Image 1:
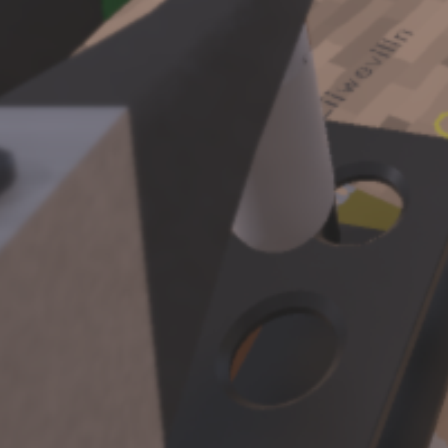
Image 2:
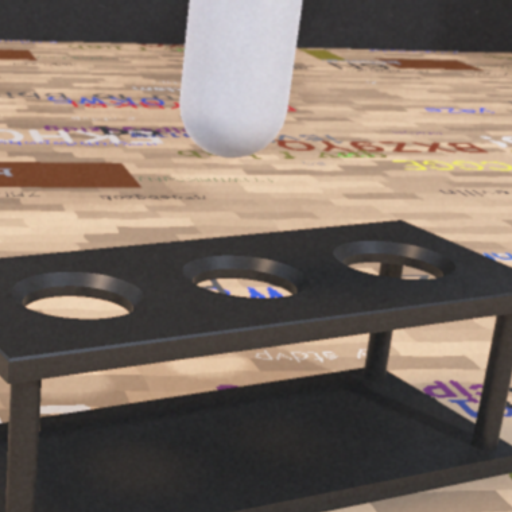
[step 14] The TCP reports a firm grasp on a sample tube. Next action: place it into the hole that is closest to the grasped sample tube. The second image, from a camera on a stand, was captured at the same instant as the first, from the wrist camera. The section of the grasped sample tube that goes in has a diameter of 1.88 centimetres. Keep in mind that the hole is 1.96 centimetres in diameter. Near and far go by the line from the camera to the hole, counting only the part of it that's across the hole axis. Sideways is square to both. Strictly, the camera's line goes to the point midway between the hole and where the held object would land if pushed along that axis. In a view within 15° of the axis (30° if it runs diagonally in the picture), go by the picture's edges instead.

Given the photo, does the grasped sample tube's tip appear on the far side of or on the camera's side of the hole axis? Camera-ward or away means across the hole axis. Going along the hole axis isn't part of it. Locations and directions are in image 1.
Far side

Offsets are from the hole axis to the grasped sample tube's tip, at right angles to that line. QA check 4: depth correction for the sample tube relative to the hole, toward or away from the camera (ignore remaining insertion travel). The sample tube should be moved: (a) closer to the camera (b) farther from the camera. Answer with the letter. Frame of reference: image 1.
a

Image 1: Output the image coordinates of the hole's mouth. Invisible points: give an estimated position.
(282, 346)

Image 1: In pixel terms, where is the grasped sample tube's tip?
(288, 232)

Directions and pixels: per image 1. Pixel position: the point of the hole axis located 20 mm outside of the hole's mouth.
(269, 270)

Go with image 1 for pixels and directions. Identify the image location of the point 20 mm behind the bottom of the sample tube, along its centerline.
(271, 147)

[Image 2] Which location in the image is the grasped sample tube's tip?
(227, 155)

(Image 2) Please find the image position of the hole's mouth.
(245, 275)

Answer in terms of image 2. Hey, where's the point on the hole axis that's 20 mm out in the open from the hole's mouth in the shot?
(257, 170)

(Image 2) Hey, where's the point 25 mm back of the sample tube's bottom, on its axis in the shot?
(244, 12)

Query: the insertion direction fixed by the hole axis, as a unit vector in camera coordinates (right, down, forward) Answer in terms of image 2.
[-0.05, 0.93, 0.37]

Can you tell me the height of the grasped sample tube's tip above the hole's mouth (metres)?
0.0229 m

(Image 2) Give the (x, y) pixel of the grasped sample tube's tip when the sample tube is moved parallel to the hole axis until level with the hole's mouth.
(214, 276)

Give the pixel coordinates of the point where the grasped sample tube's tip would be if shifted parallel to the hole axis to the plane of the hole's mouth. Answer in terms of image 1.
(302, 318)
